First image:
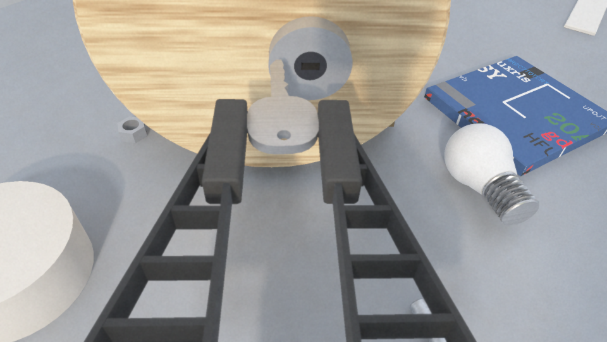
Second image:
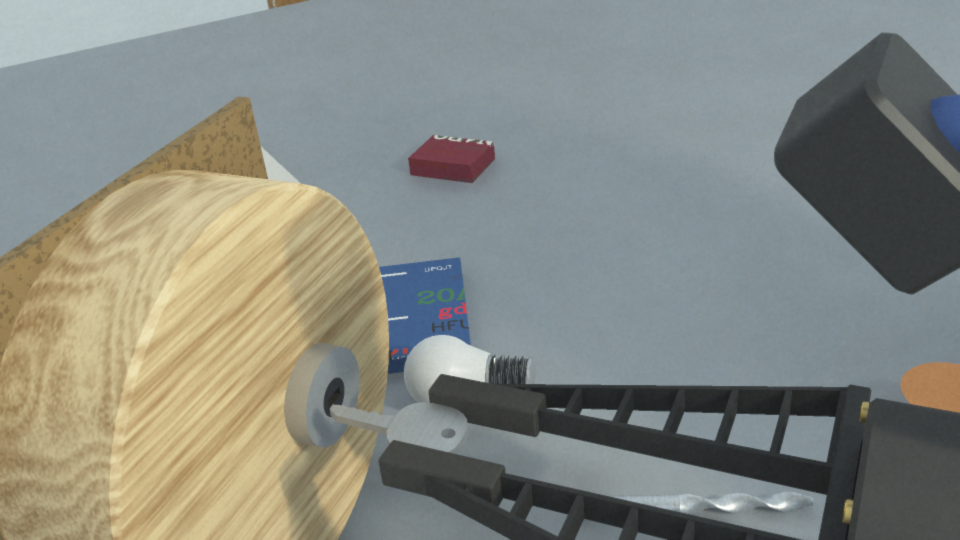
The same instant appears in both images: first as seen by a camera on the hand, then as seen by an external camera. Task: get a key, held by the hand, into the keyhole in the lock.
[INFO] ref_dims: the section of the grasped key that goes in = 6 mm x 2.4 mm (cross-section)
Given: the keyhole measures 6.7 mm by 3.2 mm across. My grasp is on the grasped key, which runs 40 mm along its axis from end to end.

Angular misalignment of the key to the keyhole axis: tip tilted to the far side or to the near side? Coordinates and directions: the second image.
Near side
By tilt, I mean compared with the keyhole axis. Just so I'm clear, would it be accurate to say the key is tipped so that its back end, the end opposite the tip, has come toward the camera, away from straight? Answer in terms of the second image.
No
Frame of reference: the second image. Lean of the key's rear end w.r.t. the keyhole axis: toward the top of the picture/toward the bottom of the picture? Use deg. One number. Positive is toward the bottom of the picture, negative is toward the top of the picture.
1
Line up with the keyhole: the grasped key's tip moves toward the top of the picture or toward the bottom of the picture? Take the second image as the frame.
Up
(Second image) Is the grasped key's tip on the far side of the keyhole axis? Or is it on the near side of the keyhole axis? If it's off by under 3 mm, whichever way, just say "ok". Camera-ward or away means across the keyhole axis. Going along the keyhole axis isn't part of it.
Near side
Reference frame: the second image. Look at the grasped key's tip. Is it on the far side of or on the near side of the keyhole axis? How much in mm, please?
12.2 mm to the near side
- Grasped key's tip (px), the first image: [278, 62]
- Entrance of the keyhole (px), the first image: [310, 66]
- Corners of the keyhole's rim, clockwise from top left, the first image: [301, 62], [319, 62], [319, 70], [301, 70]
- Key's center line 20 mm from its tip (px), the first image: [281, 102]
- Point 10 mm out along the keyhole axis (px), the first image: [311, 82]
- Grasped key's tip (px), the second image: [331, 409]
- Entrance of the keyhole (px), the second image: [334, 397]
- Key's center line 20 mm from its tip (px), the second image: [395, 425]
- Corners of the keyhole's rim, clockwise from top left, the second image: [338, 386], [340, 394], [329, 408], [327, 399]
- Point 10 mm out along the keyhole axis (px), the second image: [363, 403]
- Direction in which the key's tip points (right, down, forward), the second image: [-0.94, -0.18, 0.30]
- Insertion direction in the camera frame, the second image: [-0.91, -0.14, 0.38]
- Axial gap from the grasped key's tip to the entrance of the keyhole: 6.9 mm
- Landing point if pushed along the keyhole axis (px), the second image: [311, 405]
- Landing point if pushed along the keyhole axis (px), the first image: [278, 51]
